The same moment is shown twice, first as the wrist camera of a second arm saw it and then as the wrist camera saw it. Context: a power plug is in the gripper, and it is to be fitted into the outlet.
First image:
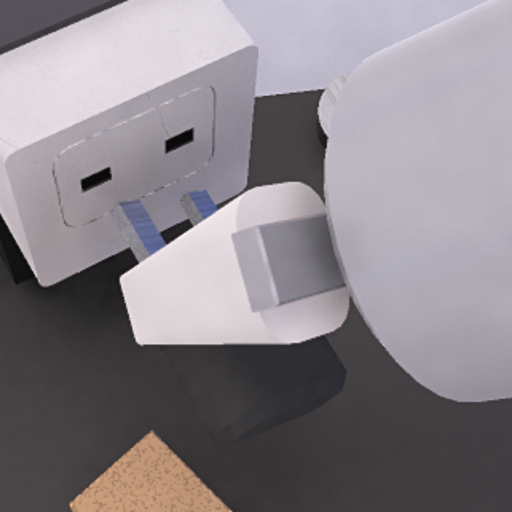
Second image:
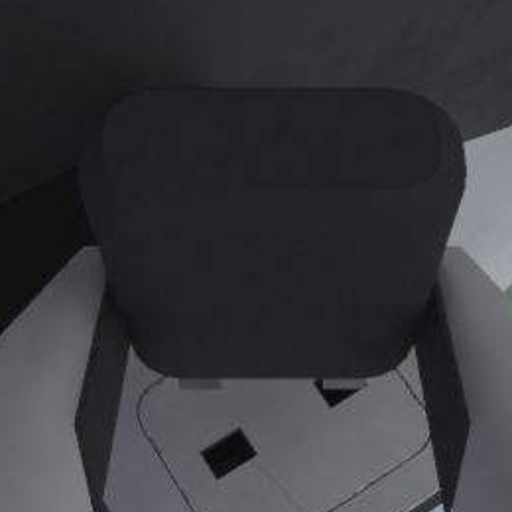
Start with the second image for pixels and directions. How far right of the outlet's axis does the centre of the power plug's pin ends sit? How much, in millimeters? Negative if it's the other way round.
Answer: -3.7

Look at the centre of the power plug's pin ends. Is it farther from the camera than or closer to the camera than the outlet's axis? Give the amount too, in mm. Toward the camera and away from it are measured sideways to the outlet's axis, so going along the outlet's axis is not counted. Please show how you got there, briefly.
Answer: The second image: leading end at (272, 378), outlet at (285, 417)
The first image: leading end at (158, 199), outlet at (138, 159)
Let g be the gap along the axis, d the offset away from the second image's camera, and s the offset to the right in the second image
s ≈ -3.7 mm
In the second image it looks 5.1 mm out along the axis: 0.26 g + 0.96 d + 0.05 s = 5.1
In the first image it looks 10.2 mm out along the axis: 0.85 g + 0.23 d - 0.47 s = 10.2
Solving: g = 9.1 mm, d = 3.0 mm
=> 3.0 mm farther

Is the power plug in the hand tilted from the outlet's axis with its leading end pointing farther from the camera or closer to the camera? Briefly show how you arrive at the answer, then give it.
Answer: Leading end at (272, 378)
50 mm back along its center line: (272, 191)
If it were straight, that would be at (305, 236)
The difference has a component of 36.2 px farther from the camera
At about 8.52 px/mm, that's 36.2 / 8.52 = 4.2 mm
Its back end leans asin(4.2 / 50) = 5° that way, so its leading end points closer to the camera
=> closer

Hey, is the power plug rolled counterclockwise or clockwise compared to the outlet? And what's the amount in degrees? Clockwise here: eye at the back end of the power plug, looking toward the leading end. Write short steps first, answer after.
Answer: Across its leading end, its midline runs from (181, 378) to (363, 378)
Matched to the outlet, that would run from (194, 426) to (346, 333)
So it's rolled about 33° clockwise
=> 33° clockwise

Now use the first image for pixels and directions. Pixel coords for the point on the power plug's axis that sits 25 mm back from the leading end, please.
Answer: (211, 287)

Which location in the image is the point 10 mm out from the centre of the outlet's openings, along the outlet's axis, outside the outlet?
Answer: (158, 191)

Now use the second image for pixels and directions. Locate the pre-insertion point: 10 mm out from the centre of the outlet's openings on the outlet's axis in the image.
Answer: (290, 401)

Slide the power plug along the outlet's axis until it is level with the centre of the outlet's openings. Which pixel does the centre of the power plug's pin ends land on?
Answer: (268, 394)

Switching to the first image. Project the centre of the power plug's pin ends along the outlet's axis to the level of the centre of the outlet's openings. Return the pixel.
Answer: (140, 170)
